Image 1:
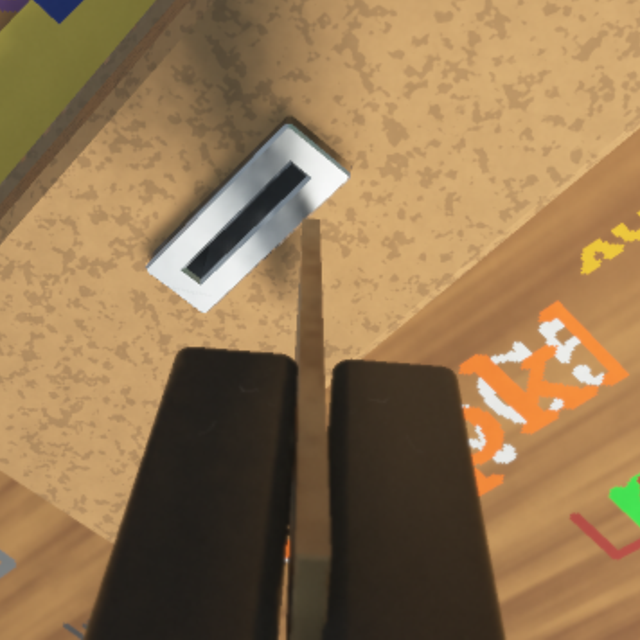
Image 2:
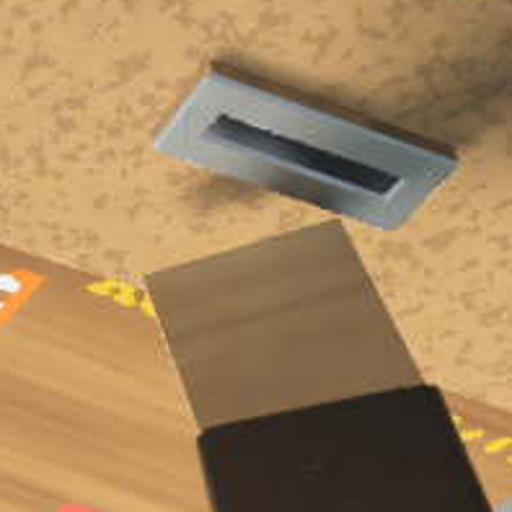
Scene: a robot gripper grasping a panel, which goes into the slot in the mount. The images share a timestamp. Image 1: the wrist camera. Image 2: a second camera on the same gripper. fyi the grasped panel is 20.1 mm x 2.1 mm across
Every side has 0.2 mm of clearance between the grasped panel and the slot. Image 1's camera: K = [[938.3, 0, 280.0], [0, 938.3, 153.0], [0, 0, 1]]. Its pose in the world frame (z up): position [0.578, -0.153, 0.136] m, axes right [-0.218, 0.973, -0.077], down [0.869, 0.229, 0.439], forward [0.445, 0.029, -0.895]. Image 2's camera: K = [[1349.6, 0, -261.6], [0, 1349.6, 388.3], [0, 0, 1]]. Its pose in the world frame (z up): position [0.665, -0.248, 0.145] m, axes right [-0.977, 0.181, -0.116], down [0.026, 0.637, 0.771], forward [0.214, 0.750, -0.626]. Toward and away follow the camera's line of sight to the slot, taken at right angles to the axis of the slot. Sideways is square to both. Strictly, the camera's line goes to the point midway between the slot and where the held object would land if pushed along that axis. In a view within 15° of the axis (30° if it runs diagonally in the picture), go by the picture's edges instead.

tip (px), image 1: (306,294)
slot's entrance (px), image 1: (244,225)
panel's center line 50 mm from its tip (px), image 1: (304,583)
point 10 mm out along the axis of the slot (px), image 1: (234,269)
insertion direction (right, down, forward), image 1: [0.08, -0.44, 0.90]
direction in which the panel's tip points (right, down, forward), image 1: [0.03, -0.28, 0.96]
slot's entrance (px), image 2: (304,159)
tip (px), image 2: (239,252)
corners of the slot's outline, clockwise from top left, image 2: (221,117), (401,181), (384,198), (206,135)
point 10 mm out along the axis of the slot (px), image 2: (320,228)
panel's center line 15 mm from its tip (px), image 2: (286,359)
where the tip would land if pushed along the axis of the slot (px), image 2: (235,230)
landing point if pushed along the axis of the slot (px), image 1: (308,279)

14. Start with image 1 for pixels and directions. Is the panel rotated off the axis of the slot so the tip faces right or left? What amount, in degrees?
left, 1°

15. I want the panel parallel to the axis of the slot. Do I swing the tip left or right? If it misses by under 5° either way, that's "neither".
neither

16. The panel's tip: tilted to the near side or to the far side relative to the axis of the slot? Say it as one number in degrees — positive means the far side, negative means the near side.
10

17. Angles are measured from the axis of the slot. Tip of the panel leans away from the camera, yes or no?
Yes

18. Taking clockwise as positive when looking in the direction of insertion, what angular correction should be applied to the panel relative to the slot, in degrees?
39°

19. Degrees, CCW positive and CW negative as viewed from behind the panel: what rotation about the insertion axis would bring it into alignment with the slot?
-39°

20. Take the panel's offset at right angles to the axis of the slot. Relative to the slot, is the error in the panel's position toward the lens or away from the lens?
Away from the lens

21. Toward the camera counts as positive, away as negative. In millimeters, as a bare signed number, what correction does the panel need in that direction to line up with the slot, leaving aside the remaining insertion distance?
7

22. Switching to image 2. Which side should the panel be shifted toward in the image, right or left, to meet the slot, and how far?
Right, 8 mm

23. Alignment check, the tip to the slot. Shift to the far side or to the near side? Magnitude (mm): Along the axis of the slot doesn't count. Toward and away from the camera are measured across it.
near side, 8 mm

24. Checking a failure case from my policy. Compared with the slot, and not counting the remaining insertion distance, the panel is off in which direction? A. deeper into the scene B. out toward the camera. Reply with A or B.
A
